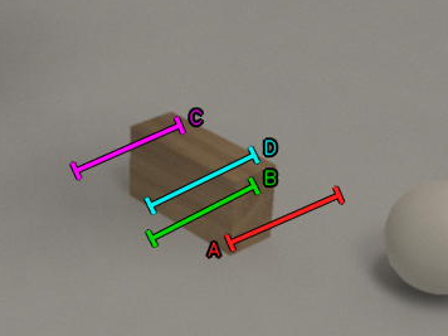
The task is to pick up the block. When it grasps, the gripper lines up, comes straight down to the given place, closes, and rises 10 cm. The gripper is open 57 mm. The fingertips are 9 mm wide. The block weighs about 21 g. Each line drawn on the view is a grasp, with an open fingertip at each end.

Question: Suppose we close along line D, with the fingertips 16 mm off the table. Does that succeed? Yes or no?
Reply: Yes
